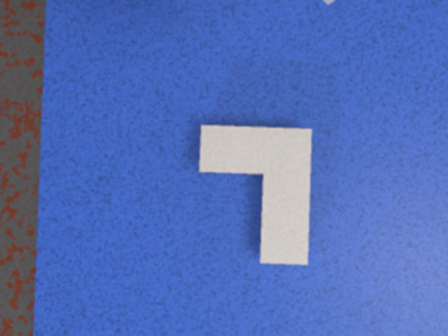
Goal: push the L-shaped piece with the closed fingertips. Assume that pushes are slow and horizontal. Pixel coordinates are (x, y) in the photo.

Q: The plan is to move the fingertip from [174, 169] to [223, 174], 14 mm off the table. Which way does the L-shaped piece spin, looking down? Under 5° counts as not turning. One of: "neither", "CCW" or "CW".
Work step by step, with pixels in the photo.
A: In the photo, it goes mostly right.
The center of mass is at [268, 180].
The push's line passes through the center of mass.
Pushing right, through the center of mass, slides it with almost no turn.
Answer: neither
